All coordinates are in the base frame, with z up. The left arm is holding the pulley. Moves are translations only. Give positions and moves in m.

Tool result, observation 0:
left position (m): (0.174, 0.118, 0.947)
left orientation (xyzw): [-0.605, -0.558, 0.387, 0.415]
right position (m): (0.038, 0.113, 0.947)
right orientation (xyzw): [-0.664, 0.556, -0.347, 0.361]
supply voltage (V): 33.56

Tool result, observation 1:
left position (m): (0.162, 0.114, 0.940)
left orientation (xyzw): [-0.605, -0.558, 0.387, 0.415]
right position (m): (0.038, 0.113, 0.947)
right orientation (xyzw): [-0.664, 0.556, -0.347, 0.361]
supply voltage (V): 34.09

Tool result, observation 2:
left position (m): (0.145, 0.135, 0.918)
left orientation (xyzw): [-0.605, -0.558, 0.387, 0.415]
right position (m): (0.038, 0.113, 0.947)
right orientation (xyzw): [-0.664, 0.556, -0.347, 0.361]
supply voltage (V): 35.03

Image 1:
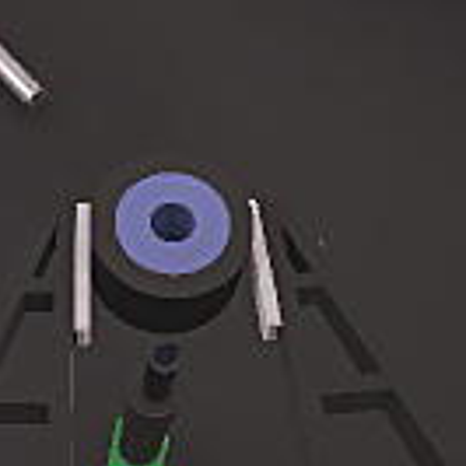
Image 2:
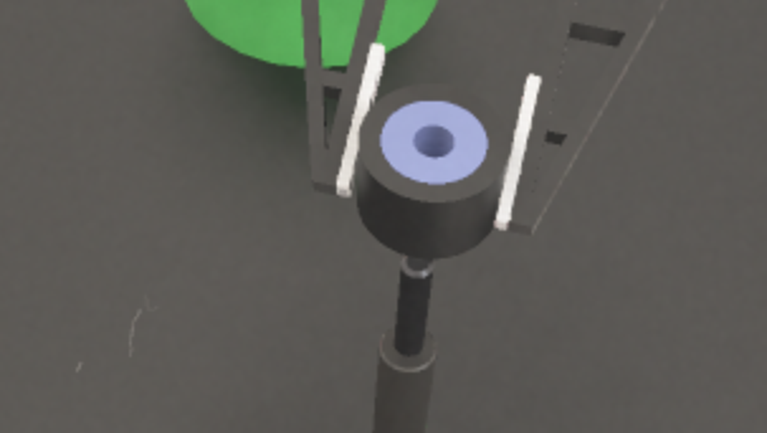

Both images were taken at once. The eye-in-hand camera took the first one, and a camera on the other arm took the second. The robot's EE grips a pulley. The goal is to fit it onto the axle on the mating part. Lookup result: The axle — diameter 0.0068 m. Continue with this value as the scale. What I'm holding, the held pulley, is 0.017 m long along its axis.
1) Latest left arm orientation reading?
[-0.605, -0.558, 0.387, 0.415]
